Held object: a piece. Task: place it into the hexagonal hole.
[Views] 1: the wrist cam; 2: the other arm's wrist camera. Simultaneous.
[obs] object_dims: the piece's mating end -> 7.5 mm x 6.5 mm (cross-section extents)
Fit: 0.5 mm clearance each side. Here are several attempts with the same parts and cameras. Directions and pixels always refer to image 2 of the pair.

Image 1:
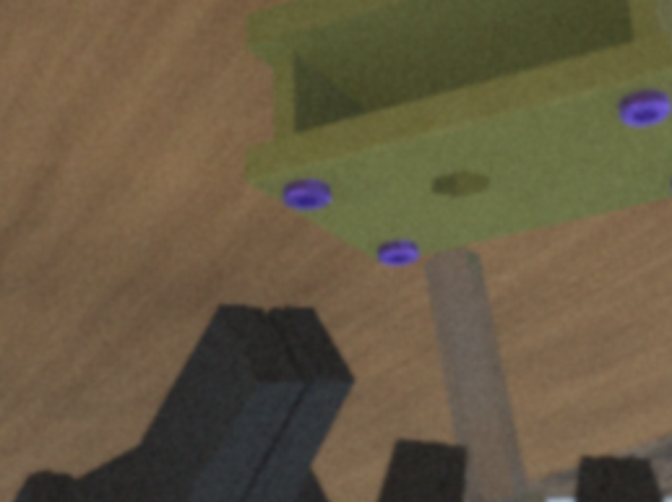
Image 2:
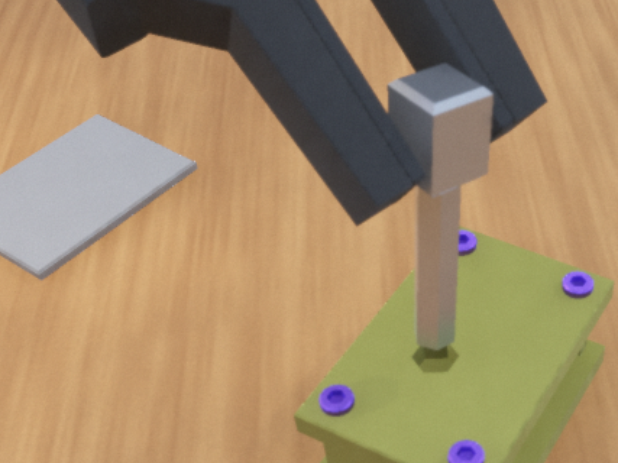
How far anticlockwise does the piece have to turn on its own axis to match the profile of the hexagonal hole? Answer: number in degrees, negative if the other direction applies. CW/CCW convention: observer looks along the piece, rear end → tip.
23
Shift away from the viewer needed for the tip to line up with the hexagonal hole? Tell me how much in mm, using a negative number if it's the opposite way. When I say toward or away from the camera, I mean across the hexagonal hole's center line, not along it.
3.4
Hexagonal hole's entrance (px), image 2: [435, 356]
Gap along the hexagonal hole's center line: 9.3 mm

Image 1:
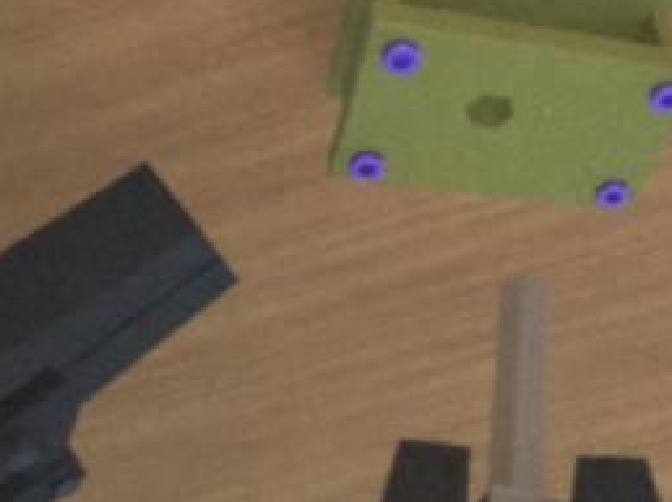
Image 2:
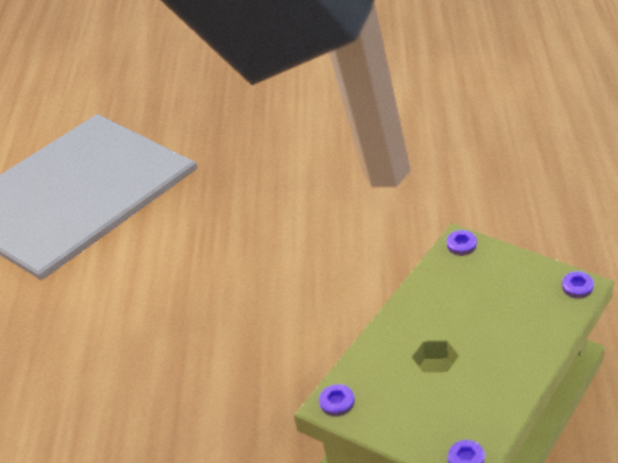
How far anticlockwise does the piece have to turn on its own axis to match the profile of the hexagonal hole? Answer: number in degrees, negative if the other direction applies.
5
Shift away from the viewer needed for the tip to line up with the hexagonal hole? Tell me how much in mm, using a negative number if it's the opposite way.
-2.7
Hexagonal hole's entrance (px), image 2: [435, 356]
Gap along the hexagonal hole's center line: 40.6 mm
